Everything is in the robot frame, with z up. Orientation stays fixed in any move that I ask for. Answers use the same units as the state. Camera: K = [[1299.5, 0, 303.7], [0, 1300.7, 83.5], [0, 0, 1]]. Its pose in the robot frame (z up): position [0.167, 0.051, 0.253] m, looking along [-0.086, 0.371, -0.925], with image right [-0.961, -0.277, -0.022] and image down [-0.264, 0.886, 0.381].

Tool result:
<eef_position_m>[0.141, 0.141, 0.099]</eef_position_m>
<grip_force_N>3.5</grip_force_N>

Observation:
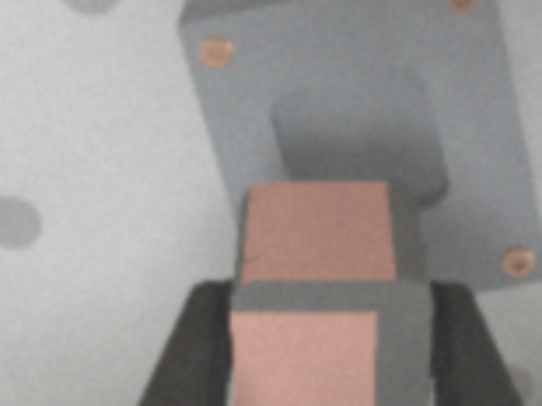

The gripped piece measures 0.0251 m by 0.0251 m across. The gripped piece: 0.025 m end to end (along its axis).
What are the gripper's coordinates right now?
[0.141, 0.141, 0.099]
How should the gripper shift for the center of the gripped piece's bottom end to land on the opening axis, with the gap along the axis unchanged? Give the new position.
[0.136, 0.140, 0.099]
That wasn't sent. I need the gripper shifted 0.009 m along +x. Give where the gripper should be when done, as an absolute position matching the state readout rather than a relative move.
[0.150, 0.141, 0.099]
